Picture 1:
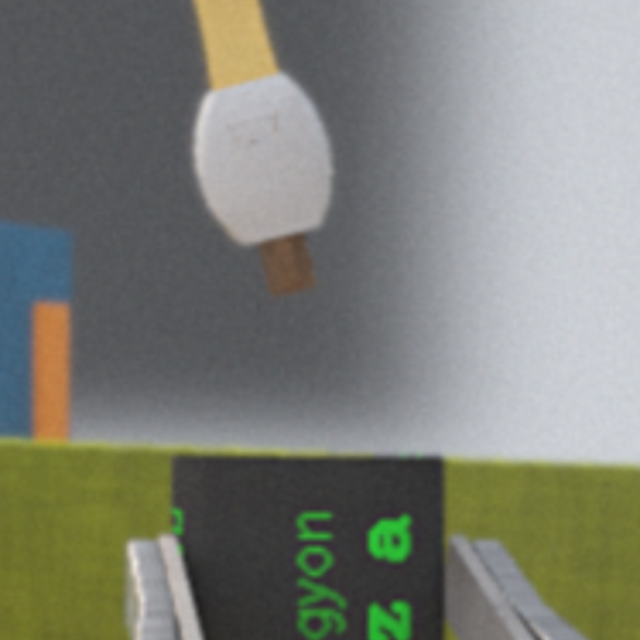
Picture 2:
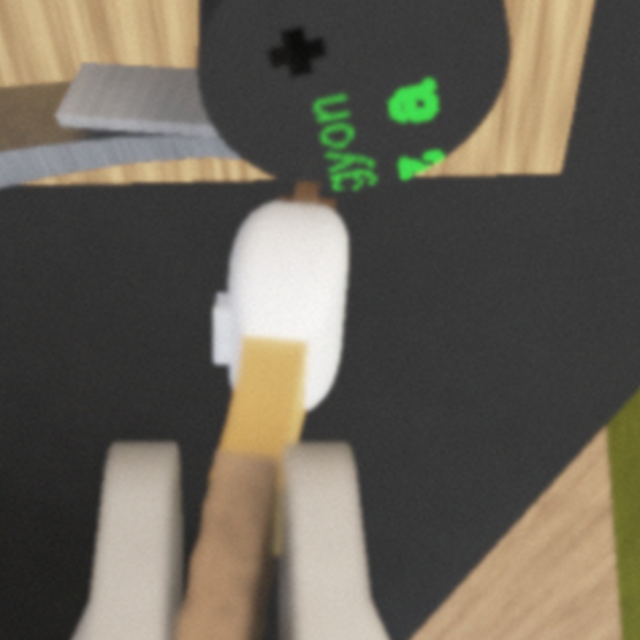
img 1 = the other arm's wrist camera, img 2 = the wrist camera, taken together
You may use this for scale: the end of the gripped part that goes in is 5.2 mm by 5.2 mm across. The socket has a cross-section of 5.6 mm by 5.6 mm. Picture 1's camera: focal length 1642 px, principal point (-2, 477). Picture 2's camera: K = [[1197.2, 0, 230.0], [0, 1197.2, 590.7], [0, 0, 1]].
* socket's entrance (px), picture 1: (278, 455)
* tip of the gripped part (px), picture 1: (293, 291)
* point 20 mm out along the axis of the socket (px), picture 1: (279, 279)
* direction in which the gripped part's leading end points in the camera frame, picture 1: [0.24, 0.96, 0.11]
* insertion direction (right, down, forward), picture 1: [0.00, 1.00, 0.02]
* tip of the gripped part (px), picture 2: (306, 205)
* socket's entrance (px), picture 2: (297, 52)
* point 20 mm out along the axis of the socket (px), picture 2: (303, 204)
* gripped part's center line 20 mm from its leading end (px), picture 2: (280, 343)
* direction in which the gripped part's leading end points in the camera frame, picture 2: [0.15, -0.77, 0.62]
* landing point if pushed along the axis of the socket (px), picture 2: (300, 66)
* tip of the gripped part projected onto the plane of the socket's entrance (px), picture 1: (293, 455)
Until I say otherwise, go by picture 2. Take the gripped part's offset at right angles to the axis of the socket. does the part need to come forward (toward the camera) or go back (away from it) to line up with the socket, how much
forward, 1.6 mm
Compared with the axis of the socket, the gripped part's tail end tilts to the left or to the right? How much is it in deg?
left, 8 degrees
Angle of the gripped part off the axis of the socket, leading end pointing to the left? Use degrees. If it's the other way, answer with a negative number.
-8
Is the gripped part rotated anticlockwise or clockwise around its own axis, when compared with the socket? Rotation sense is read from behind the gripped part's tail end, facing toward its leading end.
clockwise
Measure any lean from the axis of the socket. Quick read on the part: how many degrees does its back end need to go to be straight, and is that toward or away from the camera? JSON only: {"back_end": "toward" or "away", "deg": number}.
{"back_end": "away", "deg": 13}
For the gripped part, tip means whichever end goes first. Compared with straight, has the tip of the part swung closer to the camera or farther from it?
farther
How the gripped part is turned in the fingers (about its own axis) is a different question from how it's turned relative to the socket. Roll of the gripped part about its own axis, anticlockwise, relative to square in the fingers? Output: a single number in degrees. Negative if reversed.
0
